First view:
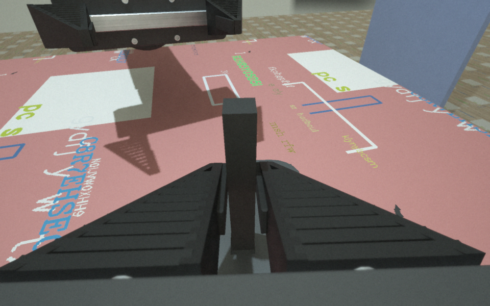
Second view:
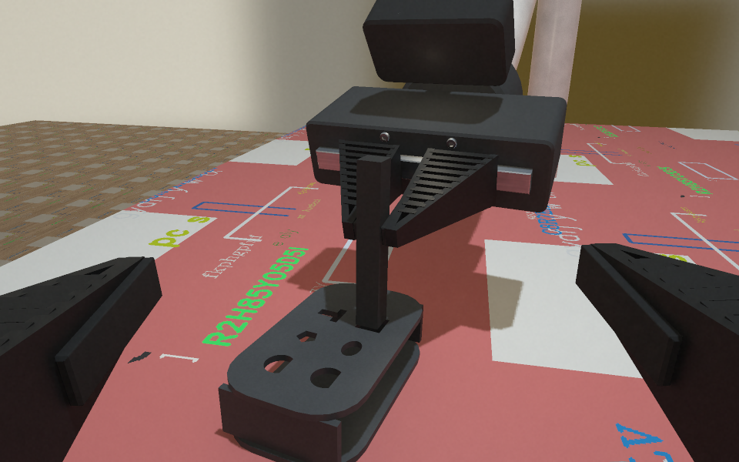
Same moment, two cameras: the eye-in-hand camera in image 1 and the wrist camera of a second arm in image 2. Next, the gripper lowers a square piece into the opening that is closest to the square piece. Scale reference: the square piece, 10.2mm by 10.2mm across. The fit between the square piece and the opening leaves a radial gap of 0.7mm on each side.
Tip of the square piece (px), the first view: (243, 240)
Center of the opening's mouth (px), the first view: (242, 243)
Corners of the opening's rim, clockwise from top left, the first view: (230, 233), (253, 232), (255, 253), (230, 254)
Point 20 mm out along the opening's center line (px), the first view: (241, 217)
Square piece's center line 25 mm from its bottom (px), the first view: (242, 206)
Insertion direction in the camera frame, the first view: [0.01, 0.78, 0.62]
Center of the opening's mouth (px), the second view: (372, 323)
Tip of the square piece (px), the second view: (371, 321)
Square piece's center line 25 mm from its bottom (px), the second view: (372, 269)
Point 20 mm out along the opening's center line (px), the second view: (373, 283)
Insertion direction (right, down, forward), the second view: [-0.02, 0.94, 0.35]
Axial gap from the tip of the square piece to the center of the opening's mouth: 1.4 mm
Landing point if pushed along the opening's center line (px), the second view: (371, 324)
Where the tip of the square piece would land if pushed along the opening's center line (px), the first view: (243, 241)
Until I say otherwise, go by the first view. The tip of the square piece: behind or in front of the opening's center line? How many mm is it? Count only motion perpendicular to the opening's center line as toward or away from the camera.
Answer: 0.6 mm behind
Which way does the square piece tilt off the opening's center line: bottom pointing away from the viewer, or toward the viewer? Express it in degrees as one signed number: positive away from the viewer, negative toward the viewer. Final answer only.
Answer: 0
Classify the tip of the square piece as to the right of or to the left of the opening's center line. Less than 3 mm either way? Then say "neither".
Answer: neither
